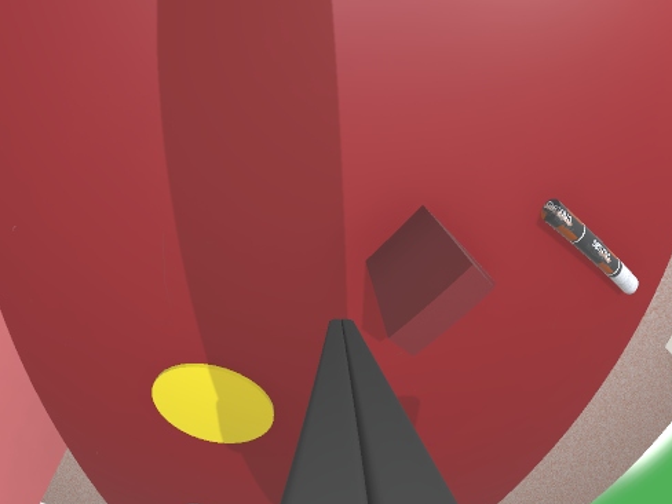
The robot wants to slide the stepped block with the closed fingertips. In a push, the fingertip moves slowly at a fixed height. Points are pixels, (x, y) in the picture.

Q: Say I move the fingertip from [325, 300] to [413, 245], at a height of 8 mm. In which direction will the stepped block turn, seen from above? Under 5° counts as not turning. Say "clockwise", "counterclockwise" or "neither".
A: clockwise
